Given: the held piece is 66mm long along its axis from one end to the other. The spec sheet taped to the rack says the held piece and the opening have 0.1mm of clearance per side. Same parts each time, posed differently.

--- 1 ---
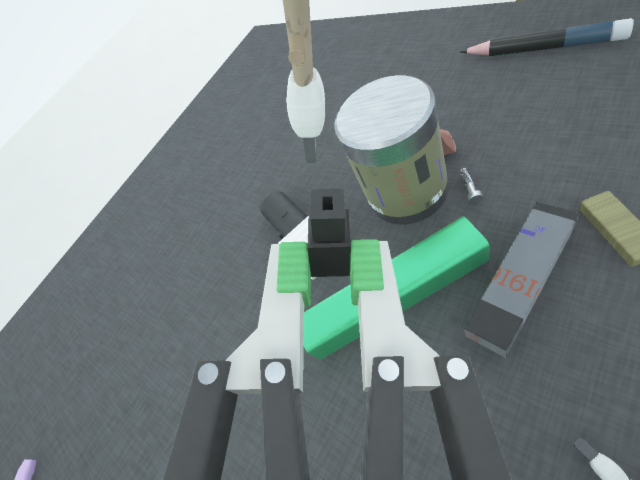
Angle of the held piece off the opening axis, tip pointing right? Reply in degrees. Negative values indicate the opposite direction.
1
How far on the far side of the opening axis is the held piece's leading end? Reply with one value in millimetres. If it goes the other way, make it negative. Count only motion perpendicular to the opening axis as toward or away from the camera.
0.3
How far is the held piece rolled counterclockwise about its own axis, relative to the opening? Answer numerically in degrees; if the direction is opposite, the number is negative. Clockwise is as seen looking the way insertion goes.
0
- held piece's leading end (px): (311, 158)
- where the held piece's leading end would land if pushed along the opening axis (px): (315, 203)

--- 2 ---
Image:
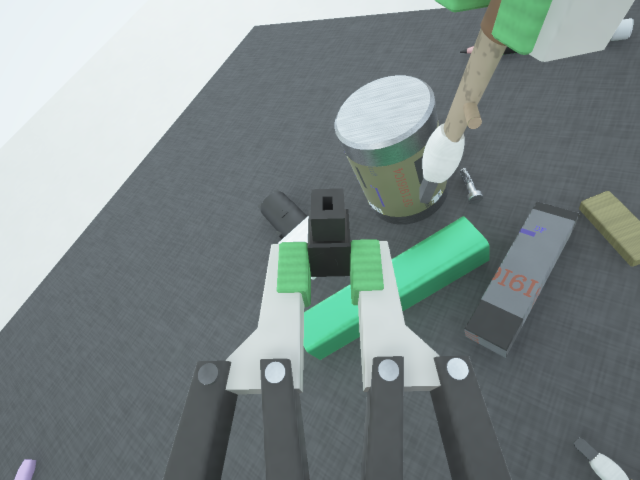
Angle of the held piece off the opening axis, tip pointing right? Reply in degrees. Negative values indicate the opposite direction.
-8
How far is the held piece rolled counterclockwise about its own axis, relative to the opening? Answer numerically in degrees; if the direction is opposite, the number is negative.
-7
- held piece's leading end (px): (422, 198)
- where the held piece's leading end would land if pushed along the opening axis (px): (422, 200)

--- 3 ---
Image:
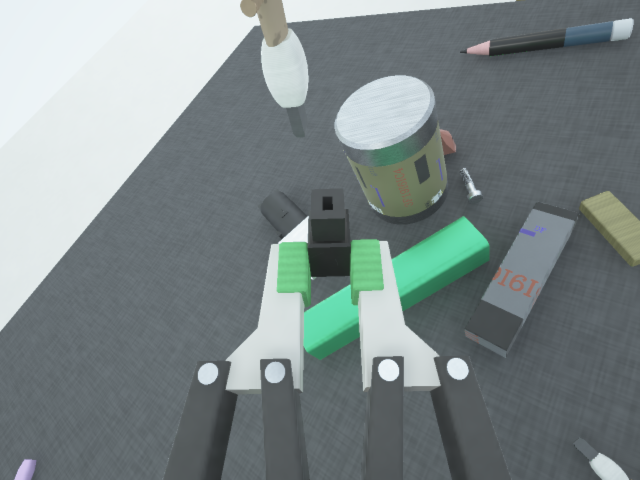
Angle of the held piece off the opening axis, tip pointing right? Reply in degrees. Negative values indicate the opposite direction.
7
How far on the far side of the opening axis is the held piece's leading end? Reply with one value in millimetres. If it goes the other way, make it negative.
0.8
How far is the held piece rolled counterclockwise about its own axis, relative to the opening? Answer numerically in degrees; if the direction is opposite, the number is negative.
-7
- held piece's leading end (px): (302, 132)
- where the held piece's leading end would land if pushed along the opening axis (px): (309, 202)

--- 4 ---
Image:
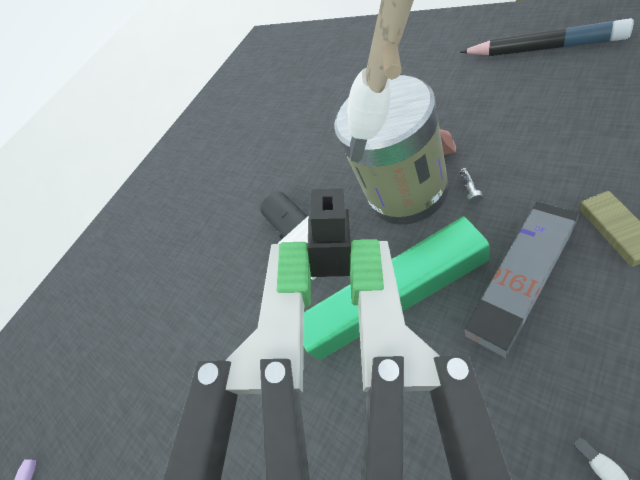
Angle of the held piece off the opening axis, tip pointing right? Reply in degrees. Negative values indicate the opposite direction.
-9
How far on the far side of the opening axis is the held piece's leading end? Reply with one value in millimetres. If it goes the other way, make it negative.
-0.4
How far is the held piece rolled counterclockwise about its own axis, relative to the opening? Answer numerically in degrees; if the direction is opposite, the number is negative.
0
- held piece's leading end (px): (354, 156)
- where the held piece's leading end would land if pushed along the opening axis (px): (352, 203)

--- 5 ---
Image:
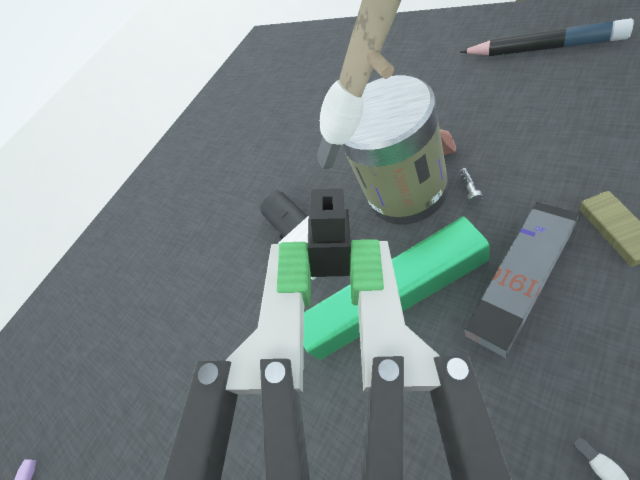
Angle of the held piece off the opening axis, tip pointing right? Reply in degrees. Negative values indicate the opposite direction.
-19
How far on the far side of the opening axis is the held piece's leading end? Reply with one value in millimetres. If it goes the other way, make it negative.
2.9
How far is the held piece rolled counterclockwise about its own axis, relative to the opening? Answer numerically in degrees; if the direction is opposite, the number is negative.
22
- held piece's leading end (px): (323, 164)
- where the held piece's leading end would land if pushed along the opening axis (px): (324, 195)

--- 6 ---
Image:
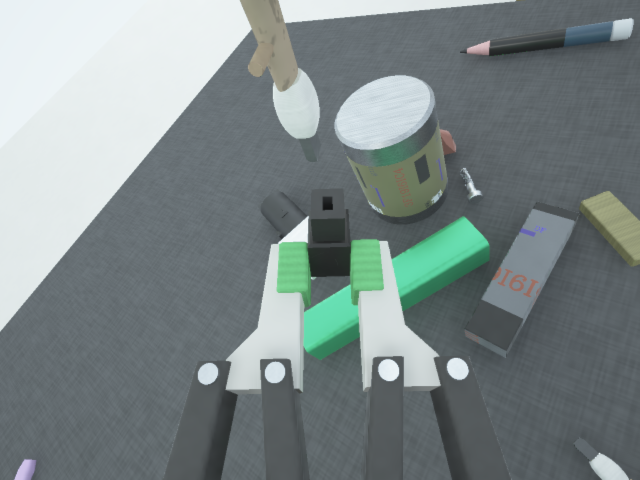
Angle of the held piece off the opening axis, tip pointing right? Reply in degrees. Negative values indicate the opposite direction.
12
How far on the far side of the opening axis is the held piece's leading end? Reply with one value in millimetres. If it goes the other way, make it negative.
0.1
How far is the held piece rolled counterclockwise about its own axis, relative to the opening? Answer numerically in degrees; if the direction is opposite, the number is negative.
-12
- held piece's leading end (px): (315, 156)
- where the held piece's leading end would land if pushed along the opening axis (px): (318, 203)

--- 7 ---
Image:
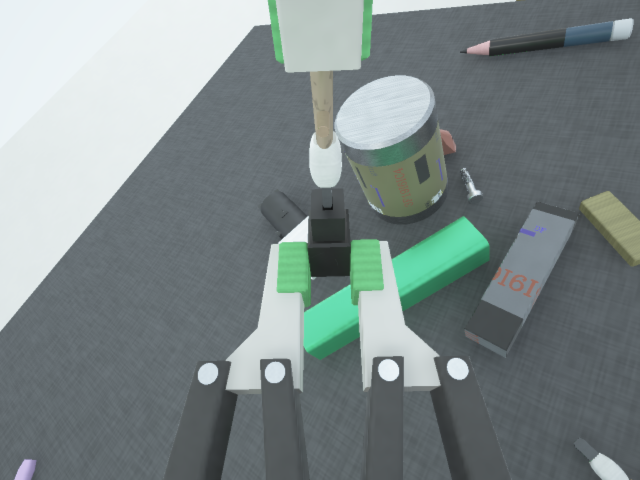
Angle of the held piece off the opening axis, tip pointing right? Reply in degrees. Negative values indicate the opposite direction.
0
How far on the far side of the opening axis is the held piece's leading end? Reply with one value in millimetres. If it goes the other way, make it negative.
0.0
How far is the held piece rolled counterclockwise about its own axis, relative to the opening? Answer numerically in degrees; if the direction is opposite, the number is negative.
0
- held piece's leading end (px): (327, 202)
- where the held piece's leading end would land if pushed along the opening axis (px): (327, 203)

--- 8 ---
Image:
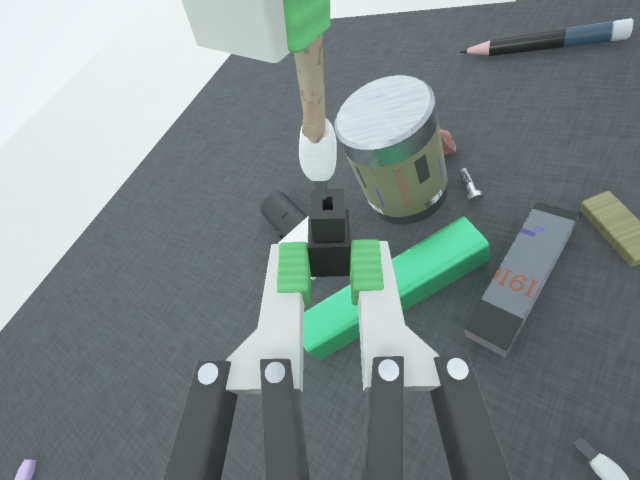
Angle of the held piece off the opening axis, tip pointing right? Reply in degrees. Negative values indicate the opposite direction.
1
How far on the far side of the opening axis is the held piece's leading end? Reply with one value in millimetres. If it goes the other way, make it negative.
-4.7
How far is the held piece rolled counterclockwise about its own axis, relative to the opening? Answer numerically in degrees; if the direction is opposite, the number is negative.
-2
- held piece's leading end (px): (322, 193)
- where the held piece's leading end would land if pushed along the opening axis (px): (323, 216)
